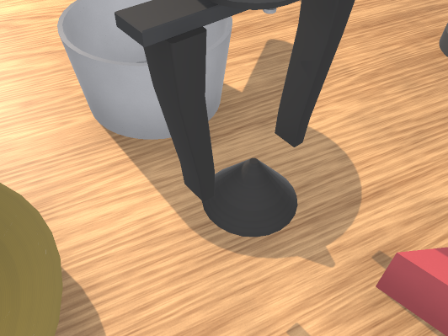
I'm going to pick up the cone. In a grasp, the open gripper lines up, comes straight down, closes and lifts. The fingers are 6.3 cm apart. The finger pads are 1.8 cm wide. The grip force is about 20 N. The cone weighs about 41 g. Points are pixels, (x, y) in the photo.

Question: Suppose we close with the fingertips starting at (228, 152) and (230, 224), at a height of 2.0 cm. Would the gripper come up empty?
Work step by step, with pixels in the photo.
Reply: Way in: clear.
The fingers overlap it by 1.1 cm from their tips.
They meet a corner or a slope.
That's too steep for friction to hold.
Answer: Yes.
